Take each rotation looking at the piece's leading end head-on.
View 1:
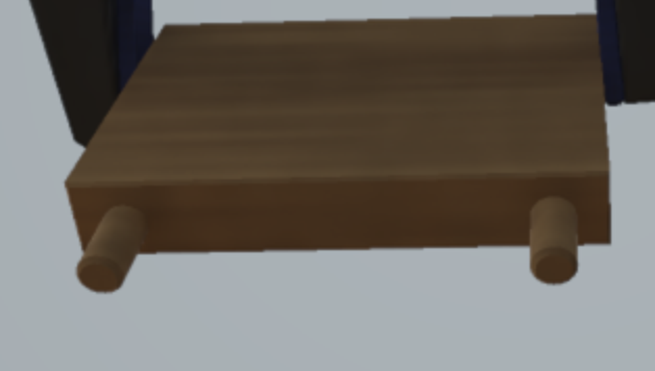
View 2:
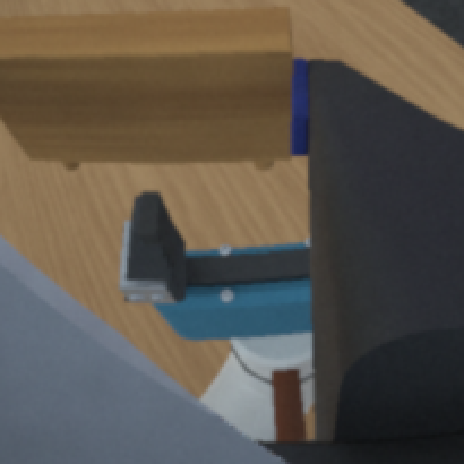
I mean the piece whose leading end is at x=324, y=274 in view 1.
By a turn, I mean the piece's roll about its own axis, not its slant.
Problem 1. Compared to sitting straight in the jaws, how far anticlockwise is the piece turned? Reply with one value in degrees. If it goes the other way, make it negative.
-4
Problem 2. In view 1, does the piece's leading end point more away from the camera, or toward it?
toward
